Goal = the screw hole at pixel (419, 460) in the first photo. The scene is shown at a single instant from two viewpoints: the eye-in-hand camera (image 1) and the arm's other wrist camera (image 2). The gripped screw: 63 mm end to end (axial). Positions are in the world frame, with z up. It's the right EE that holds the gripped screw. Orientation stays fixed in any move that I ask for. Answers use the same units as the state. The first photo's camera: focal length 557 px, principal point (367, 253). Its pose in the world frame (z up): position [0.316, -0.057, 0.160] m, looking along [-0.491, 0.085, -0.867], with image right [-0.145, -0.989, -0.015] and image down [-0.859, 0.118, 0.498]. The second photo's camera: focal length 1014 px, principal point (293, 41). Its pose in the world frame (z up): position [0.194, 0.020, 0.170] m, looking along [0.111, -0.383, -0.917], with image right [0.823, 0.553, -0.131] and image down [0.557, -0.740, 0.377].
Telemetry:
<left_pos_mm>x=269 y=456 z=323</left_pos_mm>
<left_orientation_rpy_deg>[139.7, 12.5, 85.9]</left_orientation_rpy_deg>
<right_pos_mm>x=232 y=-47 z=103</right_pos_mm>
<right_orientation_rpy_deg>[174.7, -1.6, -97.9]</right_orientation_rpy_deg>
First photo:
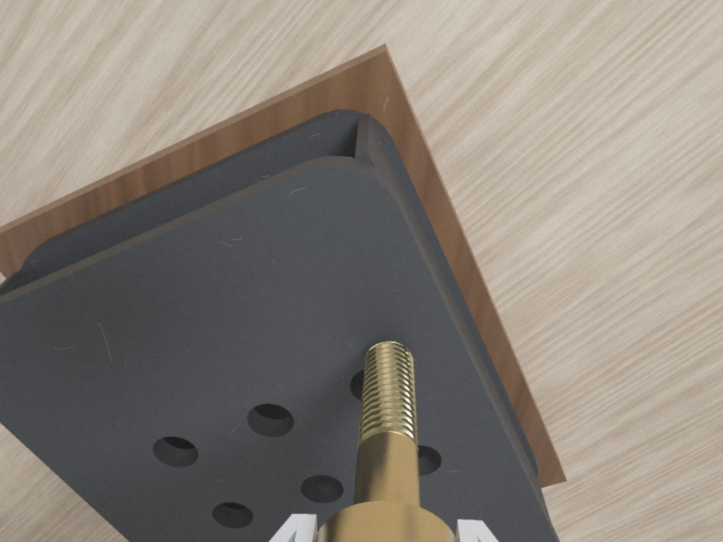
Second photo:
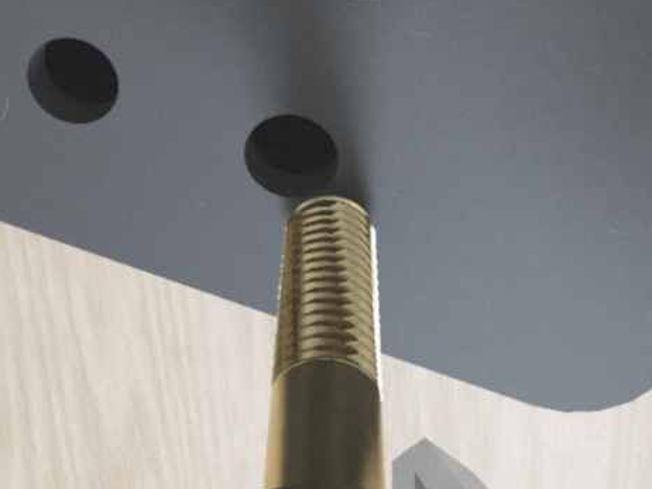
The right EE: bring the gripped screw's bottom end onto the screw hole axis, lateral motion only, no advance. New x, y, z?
x=193 y=-51 z=103
